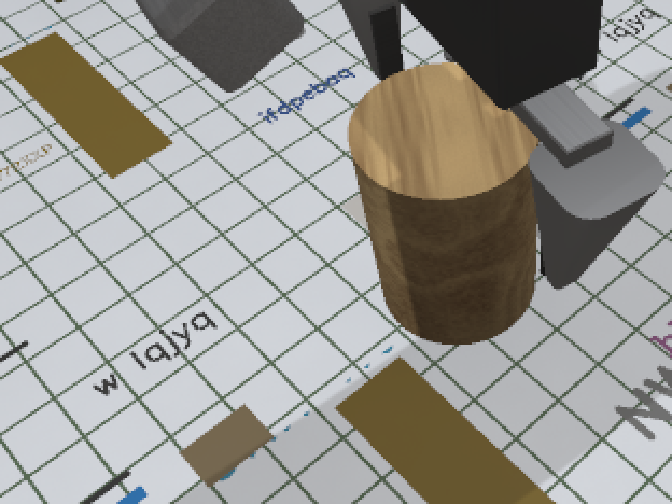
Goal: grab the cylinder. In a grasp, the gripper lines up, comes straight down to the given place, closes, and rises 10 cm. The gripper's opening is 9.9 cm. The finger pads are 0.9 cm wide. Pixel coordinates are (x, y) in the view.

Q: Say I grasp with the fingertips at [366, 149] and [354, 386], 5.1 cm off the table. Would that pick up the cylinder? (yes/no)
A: no
